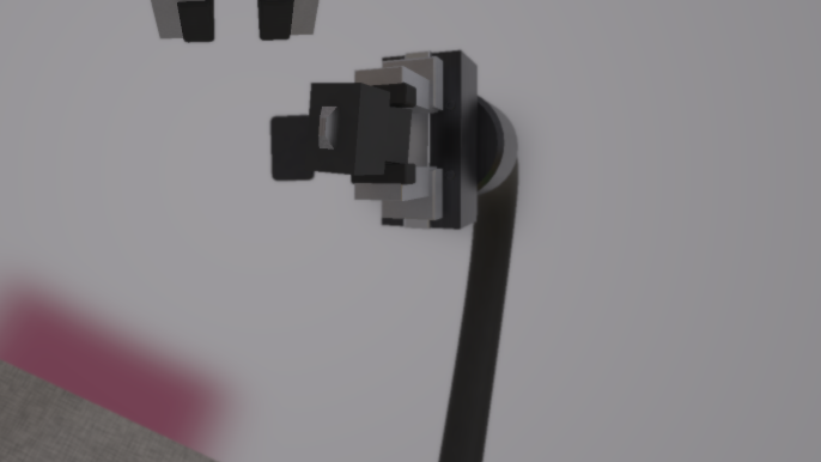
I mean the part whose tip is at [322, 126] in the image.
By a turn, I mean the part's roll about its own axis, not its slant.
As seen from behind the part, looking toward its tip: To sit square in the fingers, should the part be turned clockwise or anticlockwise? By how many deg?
Clockwise, 4°

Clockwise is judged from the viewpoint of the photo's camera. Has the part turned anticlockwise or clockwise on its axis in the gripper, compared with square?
Clockwise

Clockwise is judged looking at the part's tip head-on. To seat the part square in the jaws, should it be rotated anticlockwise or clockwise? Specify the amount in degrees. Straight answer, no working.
Anticlockwise, 4°
